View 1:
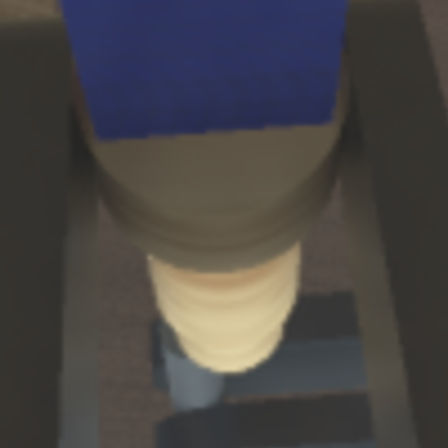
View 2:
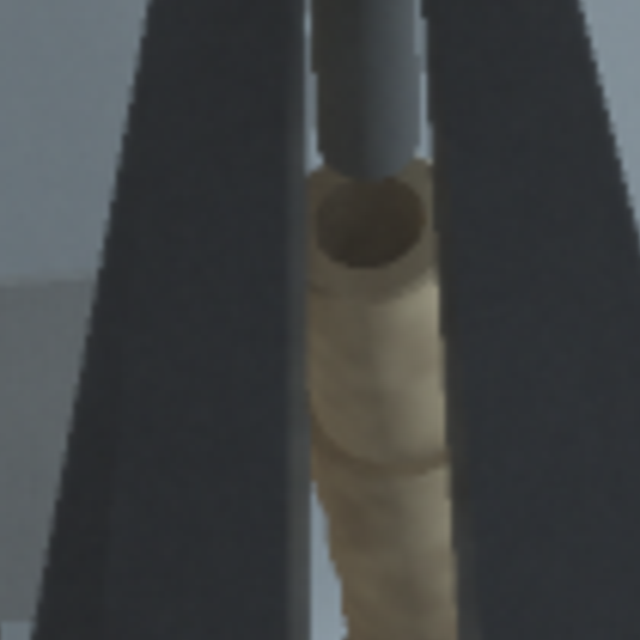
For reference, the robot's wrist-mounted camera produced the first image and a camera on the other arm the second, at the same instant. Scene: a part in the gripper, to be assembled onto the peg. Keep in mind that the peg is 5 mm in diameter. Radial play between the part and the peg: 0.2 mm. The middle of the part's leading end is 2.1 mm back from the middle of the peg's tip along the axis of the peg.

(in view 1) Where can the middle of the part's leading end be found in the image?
(228, 317)

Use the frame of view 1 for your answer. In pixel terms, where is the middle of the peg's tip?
(190, 328)

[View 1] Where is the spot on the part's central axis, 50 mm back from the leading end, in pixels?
(215, 124)

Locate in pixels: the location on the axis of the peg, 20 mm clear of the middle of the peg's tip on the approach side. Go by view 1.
(178, 246)

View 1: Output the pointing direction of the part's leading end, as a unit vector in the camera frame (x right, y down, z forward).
[-0.03, 0.40, 0.92]

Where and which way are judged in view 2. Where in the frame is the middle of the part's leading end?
(369, 220)

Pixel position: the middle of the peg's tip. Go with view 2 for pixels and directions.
(368, 138)

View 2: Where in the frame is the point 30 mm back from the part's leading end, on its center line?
(429, 552)

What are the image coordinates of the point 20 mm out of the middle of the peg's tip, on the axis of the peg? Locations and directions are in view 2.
(375, 378)

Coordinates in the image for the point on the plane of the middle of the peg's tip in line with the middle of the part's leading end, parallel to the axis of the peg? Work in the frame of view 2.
(368, 193)

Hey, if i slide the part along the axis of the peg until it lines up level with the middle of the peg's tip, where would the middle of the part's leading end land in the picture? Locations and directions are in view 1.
(229, 324)

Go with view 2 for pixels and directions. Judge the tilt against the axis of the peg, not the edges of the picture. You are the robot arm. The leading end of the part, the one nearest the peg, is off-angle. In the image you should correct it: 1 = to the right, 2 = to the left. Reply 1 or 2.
1

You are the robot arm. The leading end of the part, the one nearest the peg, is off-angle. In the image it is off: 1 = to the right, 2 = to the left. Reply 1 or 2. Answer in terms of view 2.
2

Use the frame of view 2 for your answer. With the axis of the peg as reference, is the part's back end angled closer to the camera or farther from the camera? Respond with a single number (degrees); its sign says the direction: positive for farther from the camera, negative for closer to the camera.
0.0

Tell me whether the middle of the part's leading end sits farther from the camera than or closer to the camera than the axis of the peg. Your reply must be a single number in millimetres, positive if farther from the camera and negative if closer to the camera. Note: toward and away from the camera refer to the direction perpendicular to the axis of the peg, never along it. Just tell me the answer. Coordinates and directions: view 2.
-3.3

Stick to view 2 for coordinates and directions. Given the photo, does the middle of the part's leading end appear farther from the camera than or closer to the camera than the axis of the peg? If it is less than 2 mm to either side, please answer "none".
Closer
